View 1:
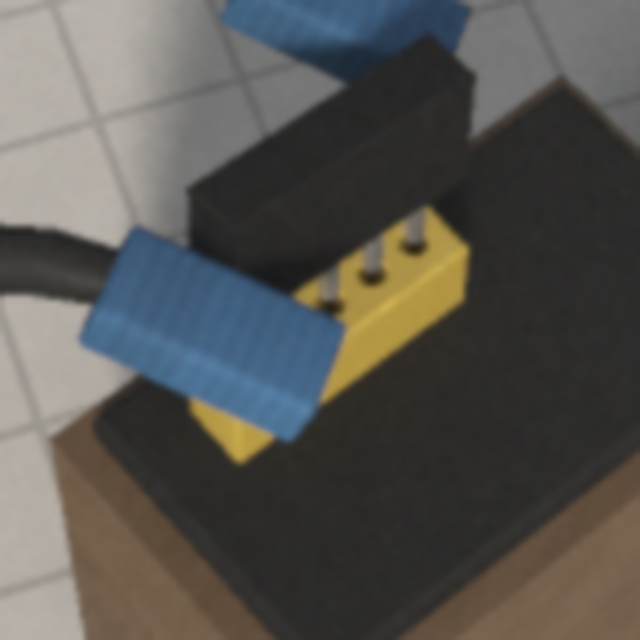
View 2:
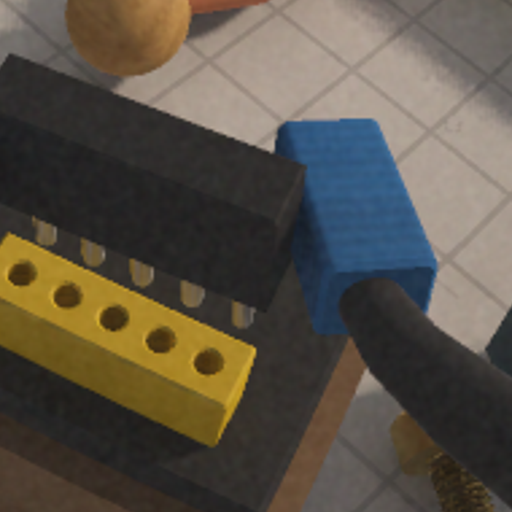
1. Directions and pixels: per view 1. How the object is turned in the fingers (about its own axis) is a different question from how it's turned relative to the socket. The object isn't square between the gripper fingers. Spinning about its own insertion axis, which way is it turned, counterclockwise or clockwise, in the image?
clockwise
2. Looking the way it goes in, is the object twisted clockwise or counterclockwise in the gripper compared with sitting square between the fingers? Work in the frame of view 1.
It's twisted clockwise in the gripper.
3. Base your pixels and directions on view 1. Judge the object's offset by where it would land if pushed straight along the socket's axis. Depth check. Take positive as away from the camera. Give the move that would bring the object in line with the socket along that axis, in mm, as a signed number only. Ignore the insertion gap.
+3
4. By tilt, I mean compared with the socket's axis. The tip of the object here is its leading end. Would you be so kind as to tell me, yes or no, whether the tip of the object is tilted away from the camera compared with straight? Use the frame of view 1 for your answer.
No
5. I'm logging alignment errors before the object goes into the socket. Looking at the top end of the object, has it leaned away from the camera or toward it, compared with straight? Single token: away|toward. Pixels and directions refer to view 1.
away
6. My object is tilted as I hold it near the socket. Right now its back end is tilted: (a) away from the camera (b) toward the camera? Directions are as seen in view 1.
a
